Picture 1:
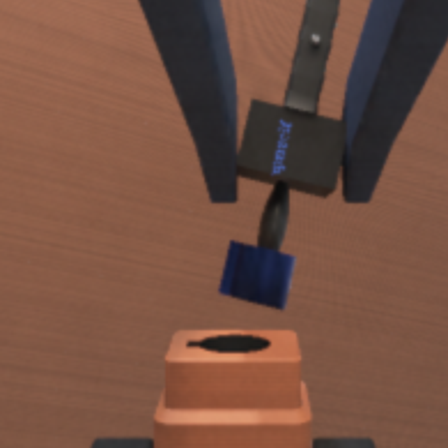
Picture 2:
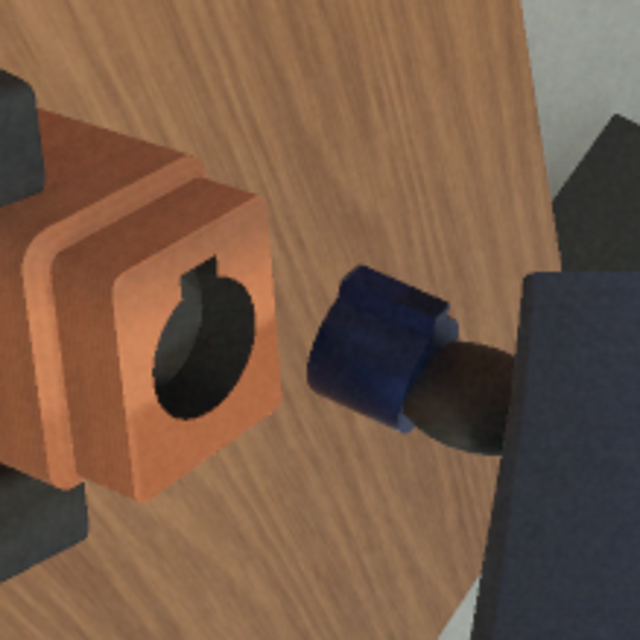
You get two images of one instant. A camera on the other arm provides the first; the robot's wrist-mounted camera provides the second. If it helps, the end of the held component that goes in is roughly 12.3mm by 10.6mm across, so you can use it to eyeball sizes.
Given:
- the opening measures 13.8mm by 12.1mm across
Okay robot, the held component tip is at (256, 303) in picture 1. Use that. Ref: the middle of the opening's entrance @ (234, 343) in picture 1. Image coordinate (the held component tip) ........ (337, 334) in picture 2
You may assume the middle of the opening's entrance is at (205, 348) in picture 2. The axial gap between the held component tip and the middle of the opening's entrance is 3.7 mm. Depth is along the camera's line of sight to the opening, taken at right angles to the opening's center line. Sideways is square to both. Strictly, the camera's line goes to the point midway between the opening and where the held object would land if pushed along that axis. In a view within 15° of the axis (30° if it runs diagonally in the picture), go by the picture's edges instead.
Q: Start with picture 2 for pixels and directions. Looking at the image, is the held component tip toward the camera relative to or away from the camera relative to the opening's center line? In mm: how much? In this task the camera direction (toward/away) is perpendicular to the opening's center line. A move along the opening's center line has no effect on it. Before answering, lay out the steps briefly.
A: Picture 2: tip at (337, 334), opening at (205, 348)
Picture 1: tip at (256, 303), opening at (234, 343)
Let g be the gap along the axis, d the offset away from picture 2's camera, and s the offset downward in picture 2
s ≈ -4.8 mm
In picture 2 it looks 9.9 mm out along the axis: 0.79 g + 0.62 d + 0.01 s = 9.9
In picture 1 it looks 3.8 mm across the axis (right is positive): 0.65 d + 0.76 s = 3.8
Solving: g = 3.6 mm, d = 11.5 mm
=> away, 11.5 mm

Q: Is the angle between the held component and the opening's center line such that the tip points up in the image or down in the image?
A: up

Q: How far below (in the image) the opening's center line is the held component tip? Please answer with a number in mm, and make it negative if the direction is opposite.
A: -4.8

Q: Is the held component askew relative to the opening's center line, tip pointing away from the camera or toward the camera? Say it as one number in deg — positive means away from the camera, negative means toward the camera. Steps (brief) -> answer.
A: If it were straight, the held component would be seen about 55° from end-on
It's seen about 72° from end-on
Its tail end leans 72 - 55 = 17° away from the camera, so its tip points toward the camera
=> -17
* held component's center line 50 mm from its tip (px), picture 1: (315, 33)
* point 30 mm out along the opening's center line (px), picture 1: (235, 152)
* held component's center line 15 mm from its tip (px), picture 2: (491, 403)
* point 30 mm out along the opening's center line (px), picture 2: (508, 461)
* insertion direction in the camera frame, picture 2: [-0.85, -0.20, 0.49]
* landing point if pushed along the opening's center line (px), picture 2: (304, 322)
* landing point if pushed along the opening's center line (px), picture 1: (256, 325)

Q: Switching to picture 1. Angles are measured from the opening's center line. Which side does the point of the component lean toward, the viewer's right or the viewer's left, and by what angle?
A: The viewer's left, 14°
